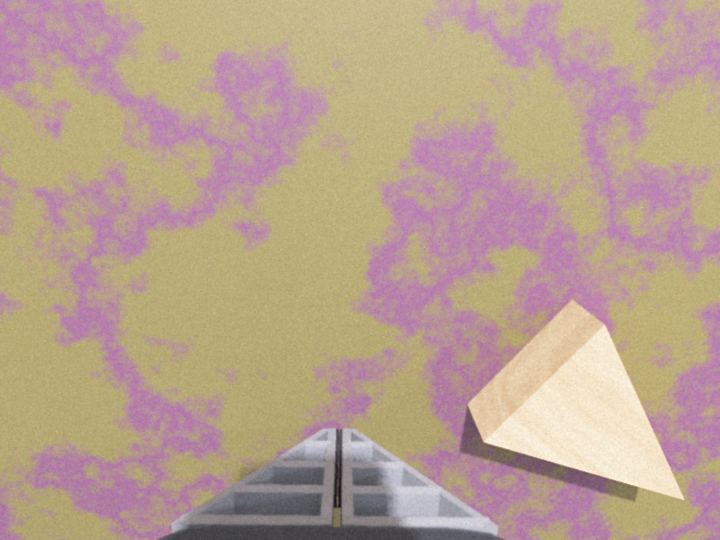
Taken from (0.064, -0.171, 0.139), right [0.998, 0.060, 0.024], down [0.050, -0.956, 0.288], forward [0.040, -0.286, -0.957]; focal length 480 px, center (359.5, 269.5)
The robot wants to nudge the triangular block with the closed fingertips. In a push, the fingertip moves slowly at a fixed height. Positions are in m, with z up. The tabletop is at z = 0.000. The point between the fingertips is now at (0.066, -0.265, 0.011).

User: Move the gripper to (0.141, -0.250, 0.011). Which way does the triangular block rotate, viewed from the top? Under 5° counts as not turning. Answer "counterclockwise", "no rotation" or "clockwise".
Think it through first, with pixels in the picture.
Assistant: The push goes from (339, 442) to (582, 408).
In the picture, it goes mostly right.
The center of mass is at (576, 406).
The push's line passes through the center of mass.
Pushing right, through the center of mass, slides it with almost no turn.
Answer: no rotation

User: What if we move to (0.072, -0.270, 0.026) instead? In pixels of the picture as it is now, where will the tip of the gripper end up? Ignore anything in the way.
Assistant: (357, 489)

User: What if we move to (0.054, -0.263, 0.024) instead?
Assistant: (295, 464)
